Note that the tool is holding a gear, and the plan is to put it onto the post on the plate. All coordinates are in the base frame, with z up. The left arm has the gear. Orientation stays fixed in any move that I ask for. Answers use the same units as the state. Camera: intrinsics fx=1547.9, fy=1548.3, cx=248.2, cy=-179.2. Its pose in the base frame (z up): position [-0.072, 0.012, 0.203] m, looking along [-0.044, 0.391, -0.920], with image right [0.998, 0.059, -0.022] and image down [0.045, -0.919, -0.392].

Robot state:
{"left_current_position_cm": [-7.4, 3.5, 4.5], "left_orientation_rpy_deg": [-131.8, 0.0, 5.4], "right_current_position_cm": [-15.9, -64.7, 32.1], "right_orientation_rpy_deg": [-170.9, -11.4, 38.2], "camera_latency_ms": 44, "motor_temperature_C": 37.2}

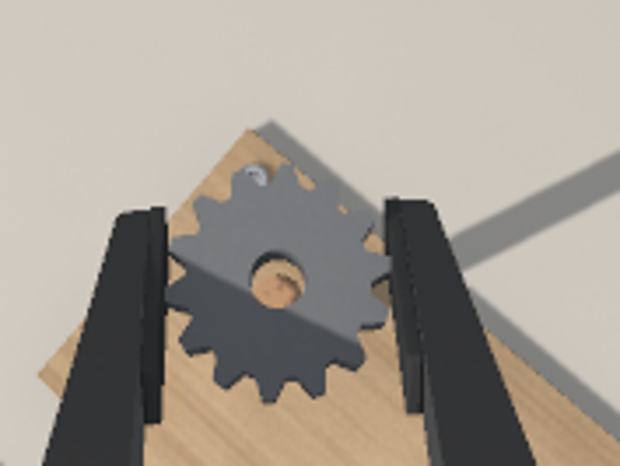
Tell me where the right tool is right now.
[-15.9, -64.7, 32.1]

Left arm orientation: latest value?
[-131.8, 0.0, 5.4]

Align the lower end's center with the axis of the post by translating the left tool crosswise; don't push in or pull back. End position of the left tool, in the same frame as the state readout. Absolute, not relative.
[-7.4, 3.5, 4.5]
